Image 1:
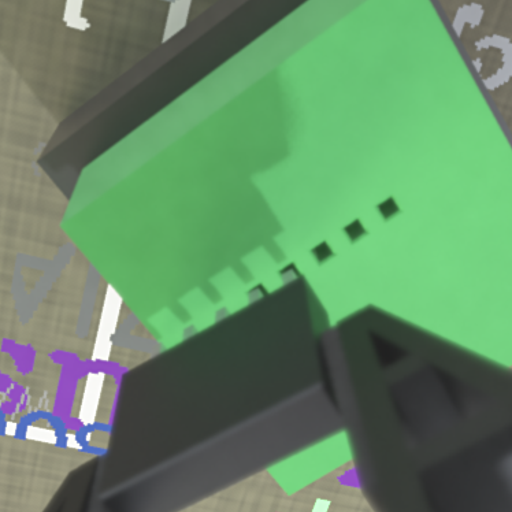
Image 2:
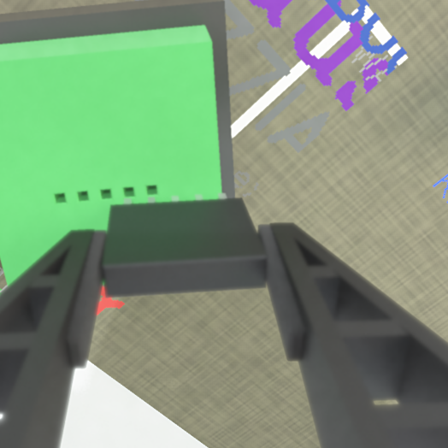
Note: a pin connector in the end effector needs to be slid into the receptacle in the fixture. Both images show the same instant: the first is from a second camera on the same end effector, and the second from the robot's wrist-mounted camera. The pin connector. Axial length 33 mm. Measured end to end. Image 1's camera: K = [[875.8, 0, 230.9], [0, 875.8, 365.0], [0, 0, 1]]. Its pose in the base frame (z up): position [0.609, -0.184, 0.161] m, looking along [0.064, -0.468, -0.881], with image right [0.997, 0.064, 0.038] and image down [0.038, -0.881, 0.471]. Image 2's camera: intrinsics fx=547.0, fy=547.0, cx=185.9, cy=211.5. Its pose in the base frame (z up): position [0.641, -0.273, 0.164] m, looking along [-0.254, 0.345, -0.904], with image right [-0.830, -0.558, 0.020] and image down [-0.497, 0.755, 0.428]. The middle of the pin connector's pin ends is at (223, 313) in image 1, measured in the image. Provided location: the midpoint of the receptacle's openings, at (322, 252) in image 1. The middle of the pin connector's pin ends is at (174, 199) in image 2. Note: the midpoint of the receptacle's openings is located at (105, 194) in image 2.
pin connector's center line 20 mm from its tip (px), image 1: (222, 394)
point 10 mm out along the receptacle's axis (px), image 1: (333, 281)
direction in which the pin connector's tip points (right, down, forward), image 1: [0.00, -0.51, 0.86]
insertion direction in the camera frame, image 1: [-0.04, -0.47, 0.88]
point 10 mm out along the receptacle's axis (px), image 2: (100, 214)
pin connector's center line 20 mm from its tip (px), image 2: (180, 241)
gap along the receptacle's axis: 0.0023 m
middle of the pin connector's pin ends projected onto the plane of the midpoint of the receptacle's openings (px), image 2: (174, 194)
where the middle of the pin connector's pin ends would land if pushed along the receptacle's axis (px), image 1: (222, 306)
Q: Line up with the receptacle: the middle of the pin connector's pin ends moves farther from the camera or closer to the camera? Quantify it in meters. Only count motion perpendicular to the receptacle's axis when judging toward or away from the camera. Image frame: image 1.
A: 0.0046 m closer
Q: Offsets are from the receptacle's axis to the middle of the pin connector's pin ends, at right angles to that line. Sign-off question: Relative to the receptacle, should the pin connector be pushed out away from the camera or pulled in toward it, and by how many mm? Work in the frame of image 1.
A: In toward the camera, 4.6 mm
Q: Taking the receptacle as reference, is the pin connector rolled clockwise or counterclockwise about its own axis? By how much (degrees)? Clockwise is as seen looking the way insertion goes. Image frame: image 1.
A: 3° clockwise
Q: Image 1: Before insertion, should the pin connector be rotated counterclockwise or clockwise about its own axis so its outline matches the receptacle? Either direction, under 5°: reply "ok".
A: ok
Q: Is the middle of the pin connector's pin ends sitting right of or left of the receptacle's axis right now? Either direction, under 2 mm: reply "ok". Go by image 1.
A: left
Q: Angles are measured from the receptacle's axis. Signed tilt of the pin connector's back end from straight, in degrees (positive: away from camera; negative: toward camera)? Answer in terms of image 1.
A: +2°
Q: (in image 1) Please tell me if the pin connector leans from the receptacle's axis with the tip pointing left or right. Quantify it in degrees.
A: 3° right
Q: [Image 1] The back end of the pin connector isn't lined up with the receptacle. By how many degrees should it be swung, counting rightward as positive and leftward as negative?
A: +3°
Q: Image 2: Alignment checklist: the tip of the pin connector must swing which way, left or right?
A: right
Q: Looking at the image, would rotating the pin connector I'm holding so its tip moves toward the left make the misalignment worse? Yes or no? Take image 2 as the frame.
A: Yes
